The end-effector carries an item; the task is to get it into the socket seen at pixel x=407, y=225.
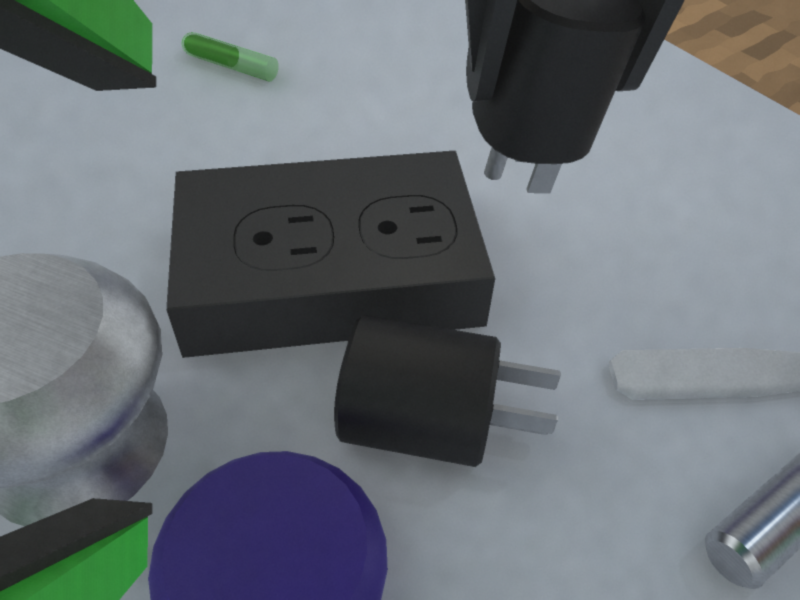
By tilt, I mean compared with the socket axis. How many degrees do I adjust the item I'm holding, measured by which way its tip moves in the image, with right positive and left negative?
7°
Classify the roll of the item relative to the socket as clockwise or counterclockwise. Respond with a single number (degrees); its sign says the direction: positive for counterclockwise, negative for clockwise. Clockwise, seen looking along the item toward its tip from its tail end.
0
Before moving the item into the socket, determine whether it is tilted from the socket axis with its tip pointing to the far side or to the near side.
near side
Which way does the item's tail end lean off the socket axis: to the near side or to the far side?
far side
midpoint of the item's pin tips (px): (513, 176)
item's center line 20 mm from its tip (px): (535, 112)
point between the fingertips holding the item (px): (548, 87)
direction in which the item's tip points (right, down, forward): [-0.15, 0.66, 0.74]
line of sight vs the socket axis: 46 degrees
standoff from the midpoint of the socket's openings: 20.5 mm
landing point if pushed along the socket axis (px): (503, 231)
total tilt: 8 degrees
